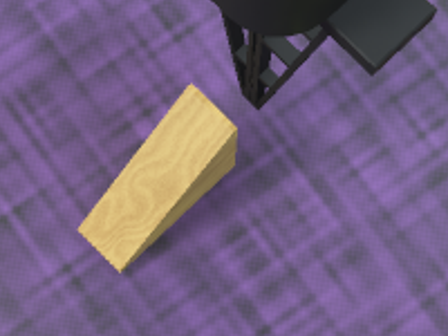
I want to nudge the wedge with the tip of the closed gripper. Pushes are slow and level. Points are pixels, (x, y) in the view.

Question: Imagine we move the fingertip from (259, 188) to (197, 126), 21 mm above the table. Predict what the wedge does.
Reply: It slides, and turns counterclockwise by about 35° (seen from above).
